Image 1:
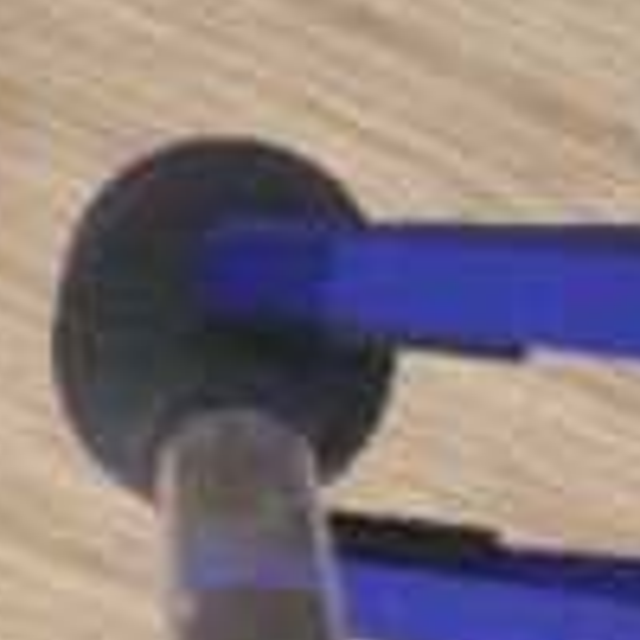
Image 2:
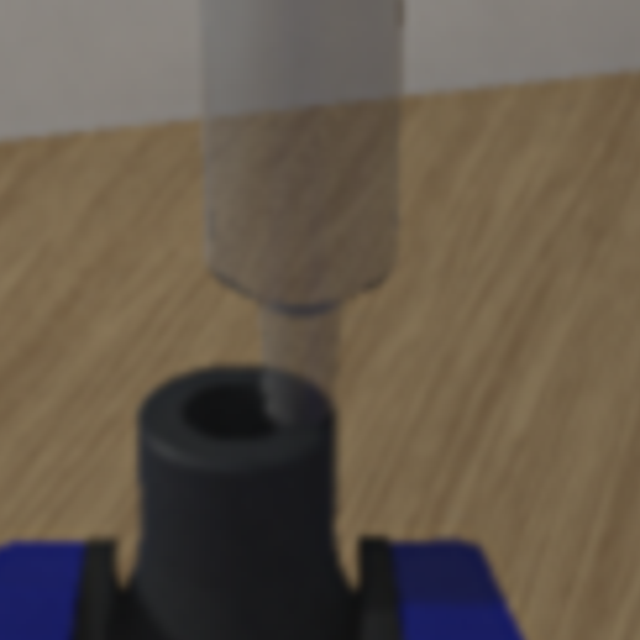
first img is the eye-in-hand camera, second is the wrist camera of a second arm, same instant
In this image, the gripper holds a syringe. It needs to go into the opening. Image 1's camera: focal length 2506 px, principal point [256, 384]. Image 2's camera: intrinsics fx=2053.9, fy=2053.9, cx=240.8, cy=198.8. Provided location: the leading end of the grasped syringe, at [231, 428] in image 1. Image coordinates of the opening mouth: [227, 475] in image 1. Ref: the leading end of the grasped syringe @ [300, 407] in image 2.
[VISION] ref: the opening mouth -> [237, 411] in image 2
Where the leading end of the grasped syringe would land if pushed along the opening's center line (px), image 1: [231, 427]
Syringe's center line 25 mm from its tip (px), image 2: [301, 75]
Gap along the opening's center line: 0 mm

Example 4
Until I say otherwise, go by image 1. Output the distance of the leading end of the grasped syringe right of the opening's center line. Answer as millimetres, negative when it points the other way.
0
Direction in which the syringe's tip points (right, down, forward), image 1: [-0.05, -0.35, 0.94]
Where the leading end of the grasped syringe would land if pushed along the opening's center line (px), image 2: [300, 410]
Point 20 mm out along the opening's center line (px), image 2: [236, 145]
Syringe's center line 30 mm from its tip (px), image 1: [248, 579]
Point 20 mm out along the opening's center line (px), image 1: [228, 572]

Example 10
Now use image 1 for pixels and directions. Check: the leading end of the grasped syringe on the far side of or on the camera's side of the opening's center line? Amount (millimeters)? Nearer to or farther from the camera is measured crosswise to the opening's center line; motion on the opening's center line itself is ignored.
Camera's side, 4 mm
